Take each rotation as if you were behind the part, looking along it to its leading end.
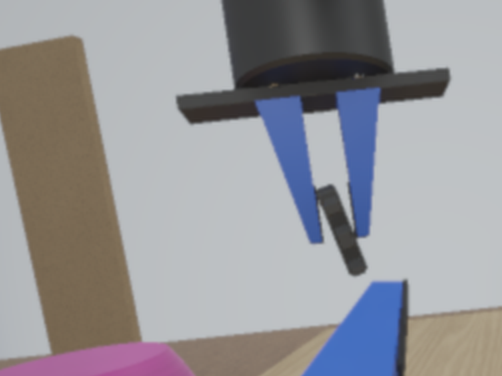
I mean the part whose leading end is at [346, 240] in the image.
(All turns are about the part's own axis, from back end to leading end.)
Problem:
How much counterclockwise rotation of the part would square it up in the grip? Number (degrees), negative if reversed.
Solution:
14
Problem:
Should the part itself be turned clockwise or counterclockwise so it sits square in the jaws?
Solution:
counterclockwise
